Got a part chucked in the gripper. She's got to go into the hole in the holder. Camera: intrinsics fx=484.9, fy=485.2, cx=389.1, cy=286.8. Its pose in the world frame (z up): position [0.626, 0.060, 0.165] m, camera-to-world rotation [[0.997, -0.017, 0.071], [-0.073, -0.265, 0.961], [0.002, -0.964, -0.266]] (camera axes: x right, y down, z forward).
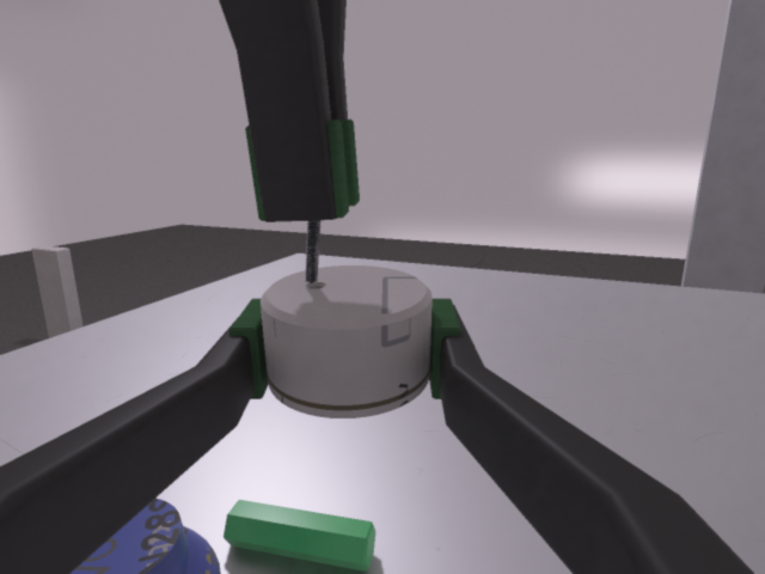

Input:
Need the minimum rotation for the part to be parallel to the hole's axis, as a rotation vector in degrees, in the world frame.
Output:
[-1, -6, 0]
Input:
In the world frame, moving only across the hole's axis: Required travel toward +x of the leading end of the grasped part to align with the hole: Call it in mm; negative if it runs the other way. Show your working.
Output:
Move to the right ≈ 1.0 mm, along [1.00, 0.09, 0.01]
Move further from the camera ≈ -0.2 mm, along [-0.09, 0.99, 0.07]
x: 1.0 × 1.0 + -0.2 × -0.09 = 1.0 mm
Answer: 1.0
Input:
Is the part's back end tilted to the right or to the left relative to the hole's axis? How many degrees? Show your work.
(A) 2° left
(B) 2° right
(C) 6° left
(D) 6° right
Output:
Tip at [311, 281]
10 mm back along its center line: [313, 237]
If it were straight, that would be at [308, 237]
The difference has a component of 4.8 px to the right
At about 4.73 px/mm, that's 4.8 / 4.73 = 1.0 mm
Its back end leans asin(1.0 / 10) = 6° that way, so its tip points to the left
Answer: D
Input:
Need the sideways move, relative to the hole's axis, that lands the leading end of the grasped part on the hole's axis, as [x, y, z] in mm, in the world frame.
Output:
[1.0, -0.1, 0.0]
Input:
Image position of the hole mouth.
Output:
[316, 285]
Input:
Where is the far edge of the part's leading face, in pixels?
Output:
[311, 278]
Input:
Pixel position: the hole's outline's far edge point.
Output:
[315, 283]
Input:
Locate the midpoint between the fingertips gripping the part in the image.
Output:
[313, 211]
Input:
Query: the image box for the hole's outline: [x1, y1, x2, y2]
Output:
[308, 283, 323, 287]
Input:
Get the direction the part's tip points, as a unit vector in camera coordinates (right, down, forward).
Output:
[-0.10, 0.93, 0.35]
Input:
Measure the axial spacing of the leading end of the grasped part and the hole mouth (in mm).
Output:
1.0
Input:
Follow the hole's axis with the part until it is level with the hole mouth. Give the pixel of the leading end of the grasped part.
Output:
[311, 285]
